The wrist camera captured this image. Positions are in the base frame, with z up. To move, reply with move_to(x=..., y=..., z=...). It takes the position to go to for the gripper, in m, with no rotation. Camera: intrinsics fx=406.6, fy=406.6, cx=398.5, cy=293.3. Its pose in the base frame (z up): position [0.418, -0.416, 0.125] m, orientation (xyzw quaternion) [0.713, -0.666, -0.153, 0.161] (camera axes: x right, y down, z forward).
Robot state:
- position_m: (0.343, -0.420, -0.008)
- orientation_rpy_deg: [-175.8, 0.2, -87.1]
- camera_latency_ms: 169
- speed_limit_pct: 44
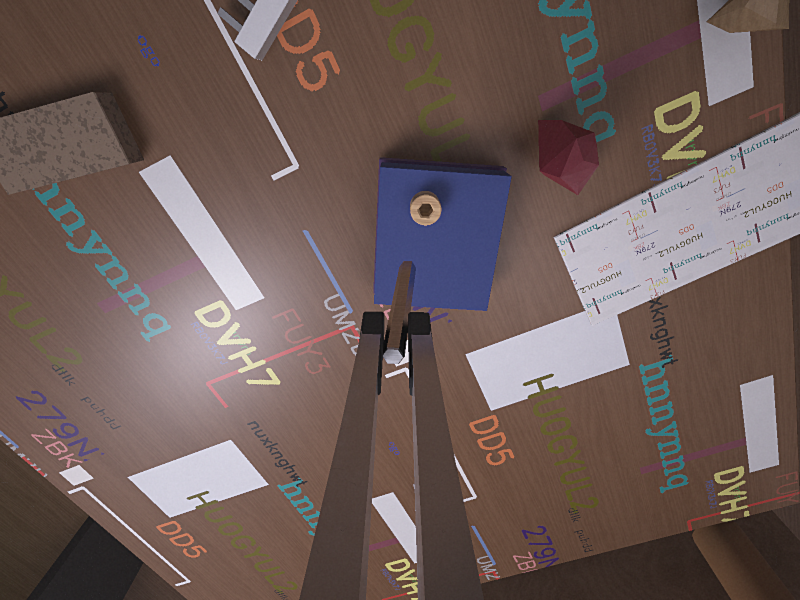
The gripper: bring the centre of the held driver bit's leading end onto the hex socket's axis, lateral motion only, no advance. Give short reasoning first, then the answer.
Now at (0.343, -0.420, -0.008)
Move by (0.017, -0.010, 0.000)
x: 0.343 + 0.017 = 0.360
y: -0.420 - 0.010 = -0.430
z: -0.008 + 0.000 = -0.008
So: move_to(x=0.360, y=-0.430, z=-0.008)
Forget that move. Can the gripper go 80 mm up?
move_to(x=0.343, y=-0.420, z=0.072)
